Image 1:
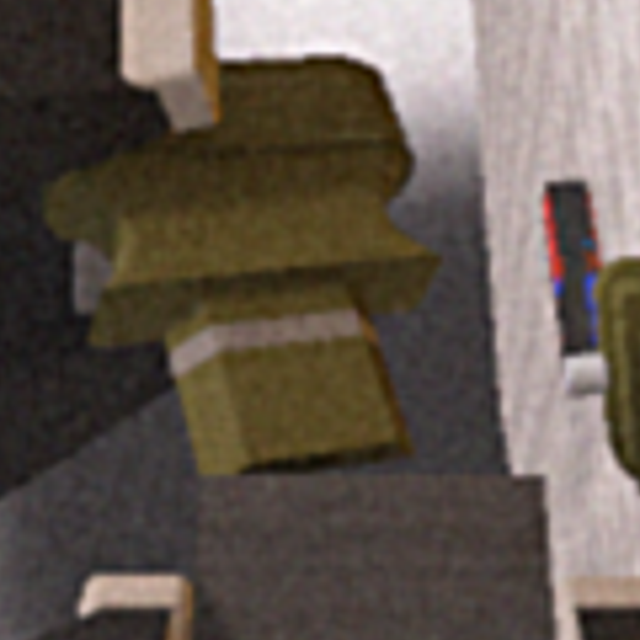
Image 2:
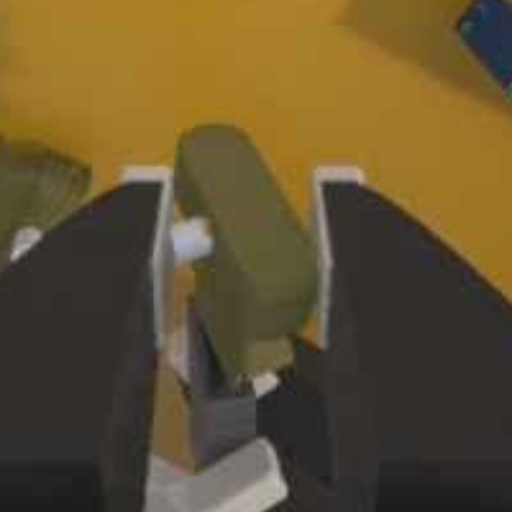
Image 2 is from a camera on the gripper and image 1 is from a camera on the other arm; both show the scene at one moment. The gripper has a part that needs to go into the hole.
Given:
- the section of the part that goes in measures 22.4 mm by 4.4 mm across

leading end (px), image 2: [221, 342]
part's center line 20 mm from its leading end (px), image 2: [231, 285]
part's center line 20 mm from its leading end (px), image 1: [267, 292]
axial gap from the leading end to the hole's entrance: 4 mm
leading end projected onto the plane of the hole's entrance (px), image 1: [318, 501]

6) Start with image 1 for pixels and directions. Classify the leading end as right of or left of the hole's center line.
left
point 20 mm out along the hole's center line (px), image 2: [218, 264]
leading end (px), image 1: [319, 462]

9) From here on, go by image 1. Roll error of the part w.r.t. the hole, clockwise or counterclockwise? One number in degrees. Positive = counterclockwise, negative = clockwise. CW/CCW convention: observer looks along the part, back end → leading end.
15
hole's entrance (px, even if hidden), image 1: [373, 501]
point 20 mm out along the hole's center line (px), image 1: [373, 324]
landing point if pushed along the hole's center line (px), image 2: [221, 358]
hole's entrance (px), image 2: [218, 340]
